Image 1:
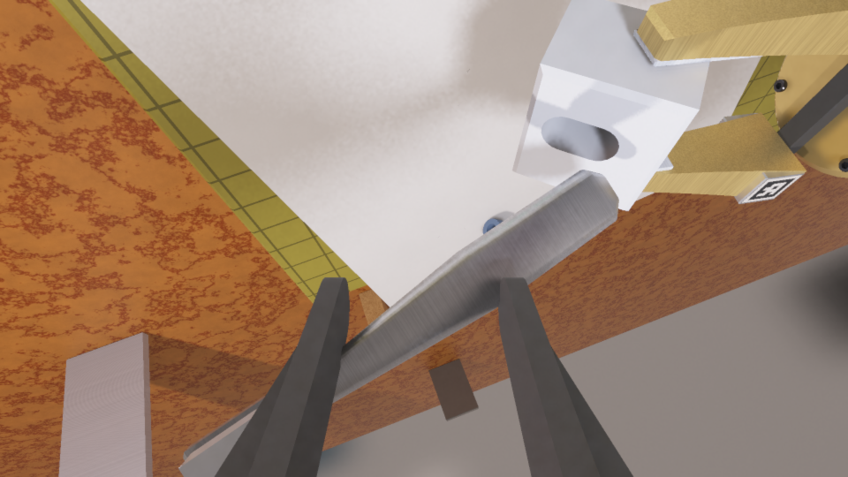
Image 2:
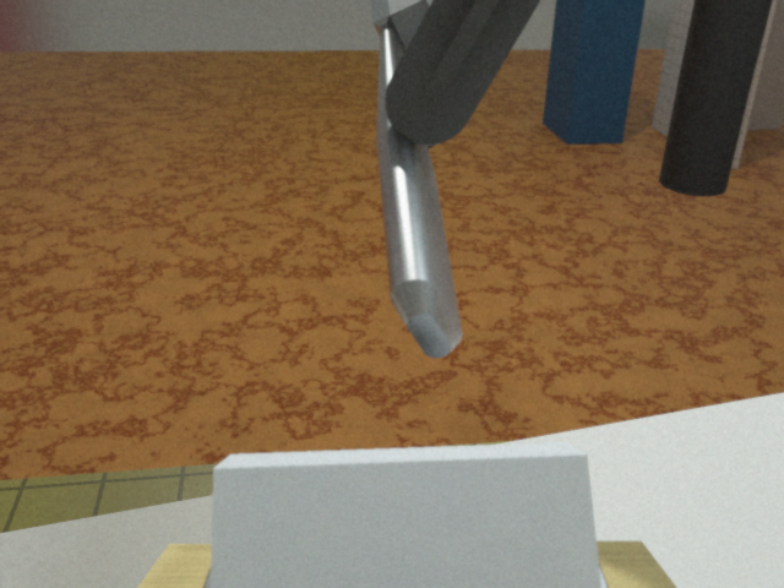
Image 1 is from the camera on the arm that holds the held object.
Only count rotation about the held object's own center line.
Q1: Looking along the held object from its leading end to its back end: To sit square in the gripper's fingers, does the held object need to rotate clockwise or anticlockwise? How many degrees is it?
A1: Clockwise, 24°
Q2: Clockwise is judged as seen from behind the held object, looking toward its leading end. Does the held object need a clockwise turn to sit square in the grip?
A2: No
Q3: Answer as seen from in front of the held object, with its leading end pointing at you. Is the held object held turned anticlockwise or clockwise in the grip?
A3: Anticlockwise
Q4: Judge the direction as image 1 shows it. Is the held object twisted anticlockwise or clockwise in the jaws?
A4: Clockwise
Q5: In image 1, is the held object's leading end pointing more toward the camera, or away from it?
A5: Away
